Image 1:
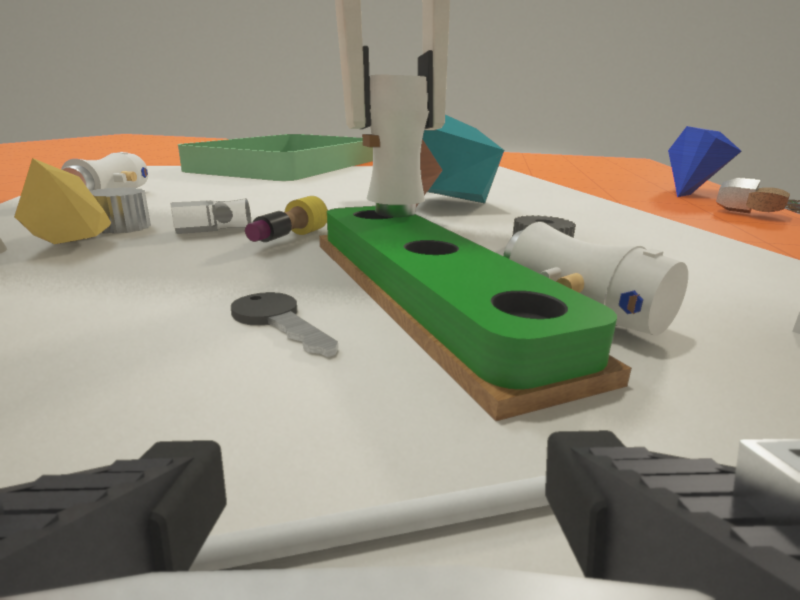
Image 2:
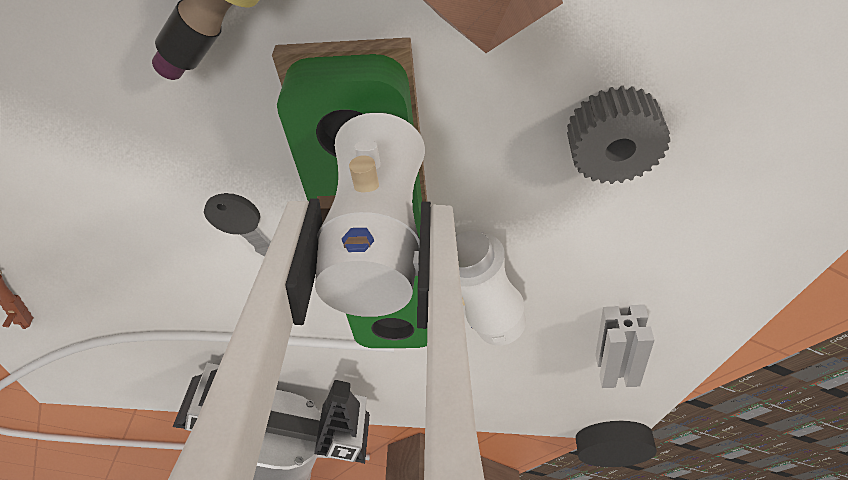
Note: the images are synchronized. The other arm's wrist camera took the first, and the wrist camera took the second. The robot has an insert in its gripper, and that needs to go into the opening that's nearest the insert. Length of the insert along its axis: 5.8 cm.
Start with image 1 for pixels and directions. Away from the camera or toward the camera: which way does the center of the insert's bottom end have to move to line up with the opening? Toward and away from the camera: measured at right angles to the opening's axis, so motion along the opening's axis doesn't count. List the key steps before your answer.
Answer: Image 1: leading end at (395, 213), opening at (374, 214)
Image 2: leading end at (381, 135), opening at (348, 136)
Let g be the gap along the axis, d the offset away from image 1's camera, and s the offset to the right in image 1
s ≈ 9.6 mm
In image 1 it looks 0.8 mm out along the axis: 0.98 g + 0.21 d = 0.8
In image 2 it looks -2.2 mm out along the axis: 0.65 g - 0.76 d + 0.06 s = -2.2
Solving: g = 0.0 mm, d = 3.7 mm
So: Toward

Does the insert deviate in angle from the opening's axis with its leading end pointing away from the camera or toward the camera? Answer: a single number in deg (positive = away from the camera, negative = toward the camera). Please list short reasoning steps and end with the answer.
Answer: If it were straight, the insert would be seen about 78° from end-on
It's seen about 78° from end-on
Its back end leans 78 - 78 = 0°
So: 0

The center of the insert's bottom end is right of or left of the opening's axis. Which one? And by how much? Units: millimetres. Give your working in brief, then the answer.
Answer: Leading end at (395, 213), opening at (374, 214)
Gap along the axis ≈ 0.1 mm
Pushed straight in, it lands at (395, 213)
Its miss has a component of 20.5 px right
Scale that way ≈ 2.14 px/mm
Offset = 20.5 / 2.14 = 9.6 mm
So: Right, 9.6 mm
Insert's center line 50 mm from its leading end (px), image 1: (397, 97)
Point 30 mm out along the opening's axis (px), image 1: (375, 146)
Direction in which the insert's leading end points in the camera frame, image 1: [-0.03, 0.92, 0.39]
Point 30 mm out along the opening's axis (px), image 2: (336, 206)
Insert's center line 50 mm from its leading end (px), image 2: (367, 262)
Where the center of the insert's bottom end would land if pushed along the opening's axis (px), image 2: (381, 135)

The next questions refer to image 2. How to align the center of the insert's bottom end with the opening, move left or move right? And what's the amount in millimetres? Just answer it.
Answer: Left, 10.0 mm
